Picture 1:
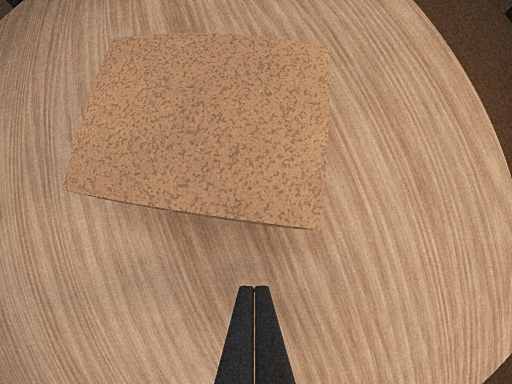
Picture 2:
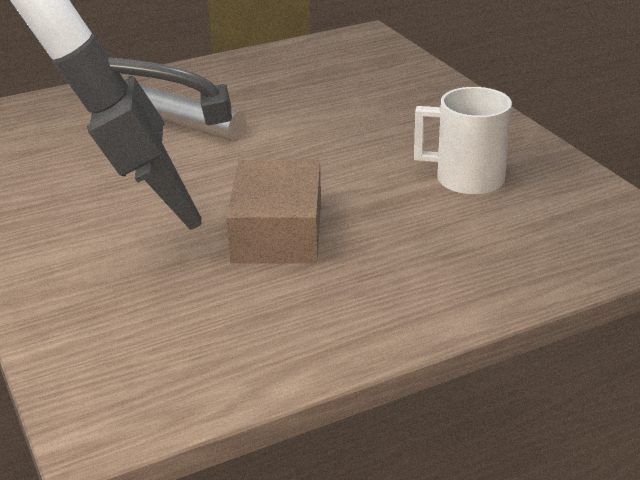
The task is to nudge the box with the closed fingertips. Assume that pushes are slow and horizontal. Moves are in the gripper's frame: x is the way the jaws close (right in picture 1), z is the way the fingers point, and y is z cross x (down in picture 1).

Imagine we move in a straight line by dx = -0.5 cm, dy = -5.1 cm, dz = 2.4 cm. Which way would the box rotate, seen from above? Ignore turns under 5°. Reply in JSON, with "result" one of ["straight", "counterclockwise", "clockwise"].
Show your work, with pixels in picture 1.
The push goes from (254, 295) to (243, 176).
In picture 1, it goes mostly up.
The center of mass is at (202, 130). Projected to the push's height, it's at (200, 126).
The push's line passes right of the center of mass.
Pushing up, right of the center of mass, turns it counterclockwise.
Answer: {"result": "counterclockwise"}
